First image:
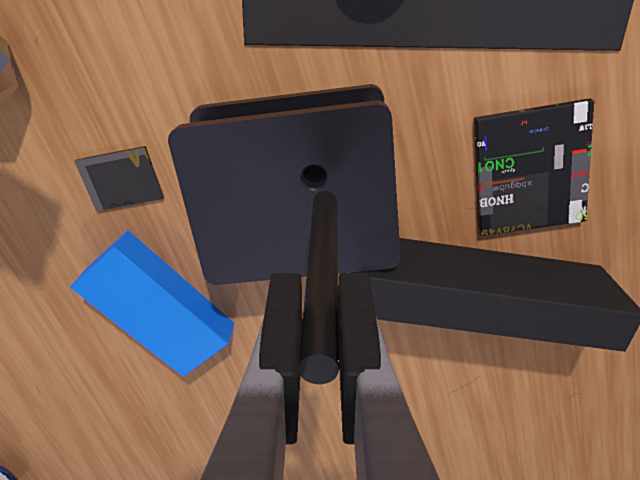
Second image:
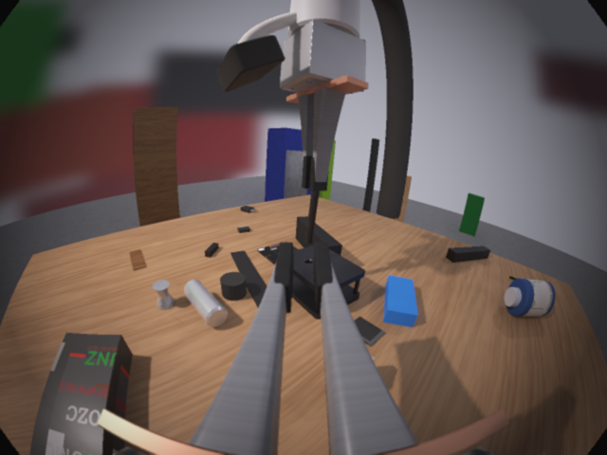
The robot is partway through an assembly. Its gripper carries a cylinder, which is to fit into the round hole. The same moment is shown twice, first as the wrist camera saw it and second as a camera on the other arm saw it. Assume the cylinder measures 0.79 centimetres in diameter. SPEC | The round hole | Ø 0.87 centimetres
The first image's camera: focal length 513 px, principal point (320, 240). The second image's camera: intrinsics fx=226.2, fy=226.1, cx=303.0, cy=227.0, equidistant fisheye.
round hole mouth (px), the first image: (314, 177)
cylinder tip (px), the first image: (325, 202)
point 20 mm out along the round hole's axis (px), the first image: (312, 199)
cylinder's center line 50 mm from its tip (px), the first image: (321, 293)
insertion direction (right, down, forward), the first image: [0.02, -0.46, 0.89]
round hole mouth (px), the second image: (308, 261)
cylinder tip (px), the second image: (308, 242)
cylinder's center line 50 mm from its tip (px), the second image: (314, 195)
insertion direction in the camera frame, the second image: [-0.07, 0.93, 0.35]
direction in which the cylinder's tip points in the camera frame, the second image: [-0.12, 0.94, 0.33]
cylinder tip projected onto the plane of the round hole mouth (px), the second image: (307, 259)
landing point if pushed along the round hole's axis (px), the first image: (326, 179)

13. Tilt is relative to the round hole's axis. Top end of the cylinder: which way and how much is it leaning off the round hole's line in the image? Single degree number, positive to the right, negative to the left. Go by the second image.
2°

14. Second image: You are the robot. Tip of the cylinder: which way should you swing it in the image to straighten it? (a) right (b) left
a

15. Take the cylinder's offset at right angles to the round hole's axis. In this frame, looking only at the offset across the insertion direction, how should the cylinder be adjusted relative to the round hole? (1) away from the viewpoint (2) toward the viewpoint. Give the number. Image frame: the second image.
2

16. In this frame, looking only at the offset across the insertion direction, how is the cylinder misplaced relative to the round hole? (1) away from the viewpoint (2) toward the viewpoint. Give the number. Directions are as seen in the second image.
1

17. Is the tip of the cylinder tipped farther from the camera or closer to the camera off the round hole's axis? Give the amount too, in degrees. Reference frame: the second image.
closer, 1°
